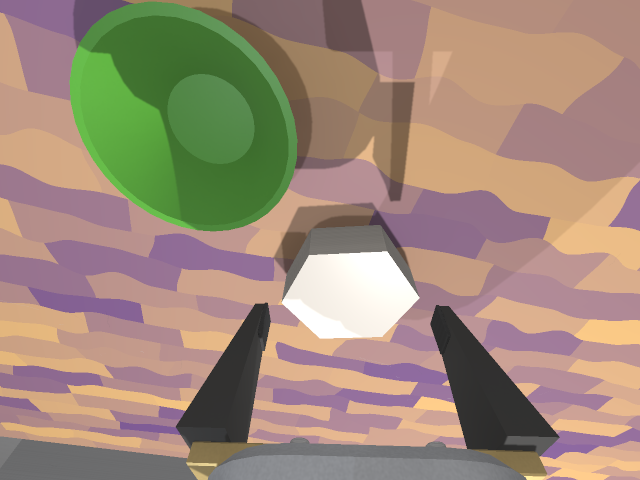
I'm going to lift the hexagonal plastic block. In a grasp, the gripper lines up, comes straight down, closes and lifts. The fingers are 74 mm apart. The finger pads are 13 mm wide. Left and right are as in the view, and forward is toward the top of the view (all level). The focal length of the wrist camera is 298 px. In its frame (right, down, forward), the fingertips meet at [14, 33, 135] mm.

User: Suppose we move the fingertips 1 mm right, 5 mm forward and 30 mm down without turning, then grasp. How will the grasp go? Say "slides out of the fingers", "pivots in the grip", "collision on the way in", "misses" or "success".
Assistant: misses
